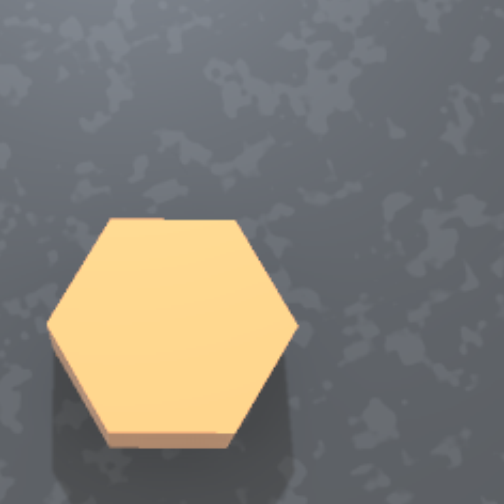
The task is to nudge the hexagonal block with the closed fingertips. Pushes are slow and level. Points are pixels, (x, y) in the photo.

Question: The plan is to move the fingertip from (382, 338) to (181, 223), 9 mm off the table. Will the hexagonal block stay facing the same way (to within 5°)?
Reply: No

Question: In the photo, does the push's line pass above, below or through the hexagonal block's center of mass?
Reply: Above it

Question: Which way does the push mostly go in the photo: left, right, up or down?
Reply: left
